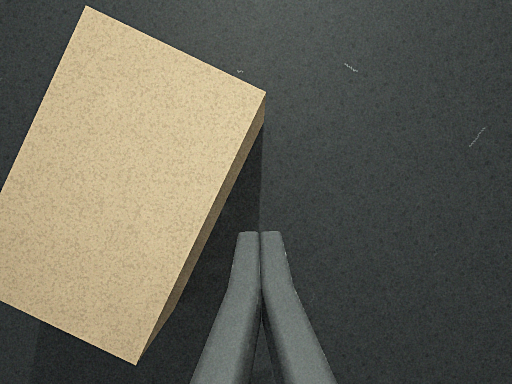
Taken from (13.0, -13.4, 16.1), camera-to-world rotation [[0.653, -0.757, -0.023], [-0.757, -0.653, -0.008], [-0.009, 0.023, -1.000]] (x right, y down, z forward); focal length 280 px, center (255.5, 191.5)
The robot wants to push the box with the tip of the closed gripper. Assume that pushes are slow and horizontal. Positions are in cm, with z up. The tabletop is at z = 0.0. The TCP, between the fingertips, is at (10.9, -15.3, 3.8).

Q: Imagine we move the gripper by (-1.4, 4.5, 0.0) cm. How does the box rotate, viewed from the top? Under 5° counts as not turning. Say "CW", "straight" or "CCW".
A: straight

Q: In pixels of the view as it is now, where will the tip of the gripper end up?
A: (161, 206)

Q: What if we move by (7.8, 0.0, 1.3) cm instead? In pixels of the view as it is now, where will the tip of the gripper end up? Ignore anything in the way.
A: (392, 106)

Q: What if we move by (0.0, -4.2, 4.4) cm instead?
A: (372, 382)

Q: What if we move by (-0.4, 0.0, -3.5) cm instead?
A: (255, 241)
